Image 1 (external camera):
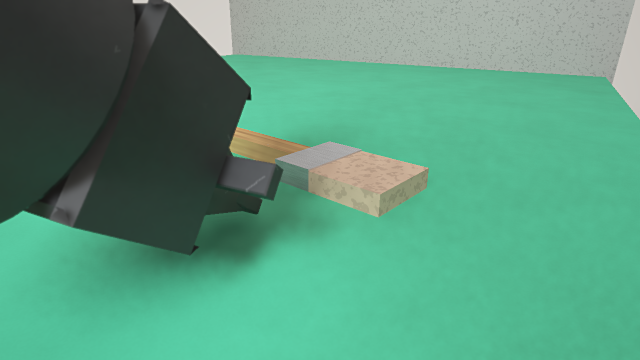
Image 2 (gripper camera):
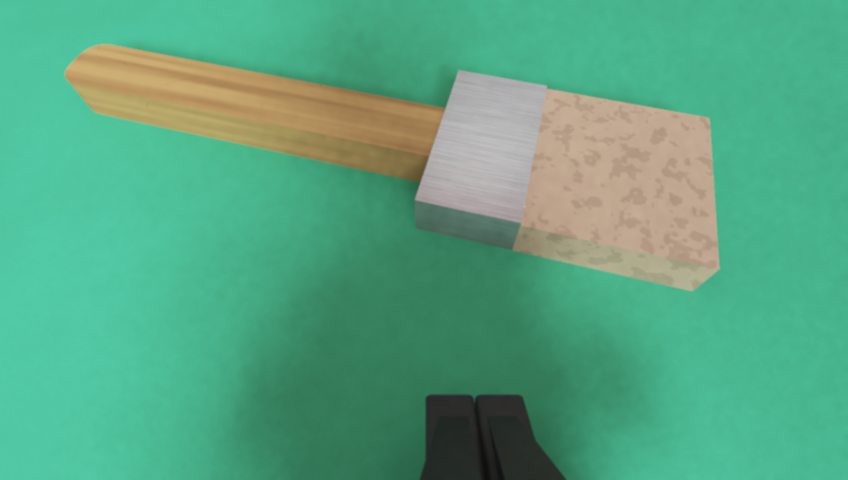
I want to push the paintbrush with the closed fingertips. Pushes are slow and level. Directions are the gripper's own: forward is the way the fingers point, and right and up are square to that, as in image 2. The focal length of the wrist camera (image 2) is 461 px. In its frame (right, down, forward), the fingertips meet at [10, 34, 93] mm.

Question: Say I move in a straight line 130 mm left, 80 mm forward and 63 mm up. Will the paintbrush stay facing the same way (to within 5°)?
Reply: Yes
